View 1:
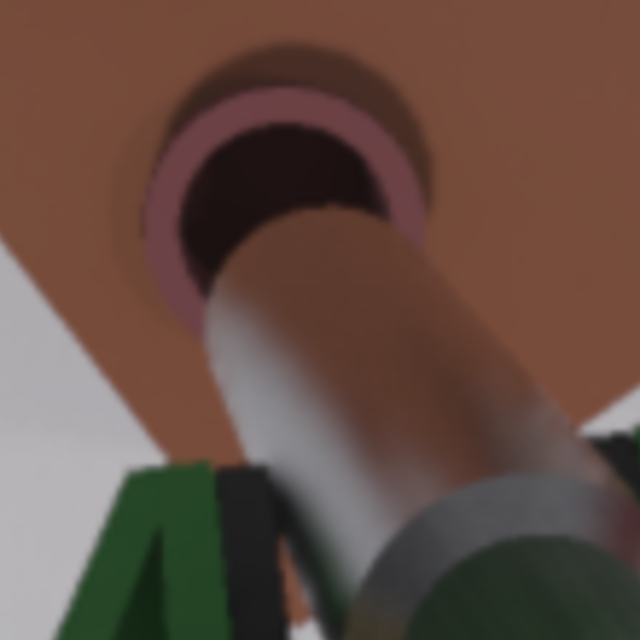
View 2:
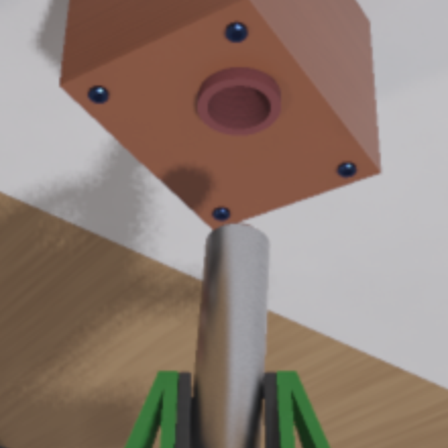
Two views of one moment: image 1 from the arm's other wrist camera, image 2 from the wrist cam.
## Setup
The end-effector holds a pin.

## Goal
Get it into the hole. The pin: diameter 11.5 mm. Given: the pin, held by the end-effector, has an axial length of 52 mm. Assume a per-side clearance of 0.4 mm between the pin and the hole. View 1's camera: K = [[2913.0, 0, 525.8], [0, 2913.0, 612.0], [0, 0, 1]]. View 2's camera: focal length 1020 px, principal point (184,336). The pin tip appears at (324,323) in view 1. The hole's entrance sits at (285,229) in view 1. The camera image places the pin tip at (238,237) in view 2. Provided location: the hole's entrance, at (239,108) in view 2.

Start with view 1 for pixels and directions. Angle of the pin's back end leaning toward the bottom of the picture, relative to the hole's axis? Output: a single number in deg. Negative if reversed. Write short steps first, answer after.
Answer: Tip at (324,323)
30 mm back along its center line: (422,483)
If it were straight, that would be at (383,466)
The difference has a component of 19.1 px toward the bottom of the picture
At about 25.94 px/mm, that's 19.1 / 25.94 = 0.7 mm
Its back end leans asin(0.7 / 30) = 1° that way, so its tip points toward the top of the picture
Answer: 1
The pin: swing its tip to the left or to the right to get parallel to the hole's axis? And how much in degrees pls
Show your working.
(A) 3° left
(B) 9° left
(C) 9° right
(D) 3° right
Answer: Tip at (324,323)
30 mm back along its center line: (422,483)
If it were straight, that would be at (383,466)
The difference has a component of 39.0 px to the right
At about 26.53 px/mm, that's 39.0 / 26.53 = 1.5 mm
Its back end leans asin(1.5 / 30) = 3° that way, so its tip points to the left
Answer: D
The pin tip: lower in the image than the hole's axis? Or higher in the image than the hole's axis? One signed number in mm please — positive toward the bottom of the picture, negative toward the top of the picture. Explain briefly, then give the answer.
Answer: Tip at (324,323), hole at (285,229)
Gap along the axis ≈ 29.8 mm
Pushed straight in, it lands at (285,229)
Its miss has a component of 0.1 px toward the top of the picture
Scale that way ≈ 17.5 px/mm
Offset = 0.1 / 17.5 = 0.0 mm
Answer: 0.0
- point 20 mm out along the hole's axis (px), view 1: (310,288)
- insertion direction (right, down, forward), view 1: [-0.14, -0.27, 0.95]
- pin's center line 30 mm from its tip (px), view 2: (228,386)
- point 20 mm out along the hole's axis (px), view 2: (238,192)
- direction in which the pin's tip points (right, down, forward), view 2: [0.08, -0.86, 0.50]
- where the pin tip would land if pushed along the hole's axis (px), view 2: (239,108)
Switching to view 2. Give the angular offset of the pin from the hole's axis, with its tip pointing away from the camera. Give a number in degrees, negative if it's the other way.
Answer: 2
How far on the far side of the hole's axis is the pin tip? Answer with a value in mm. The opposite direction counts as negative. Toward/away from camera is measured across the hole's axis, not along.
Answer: 0.0
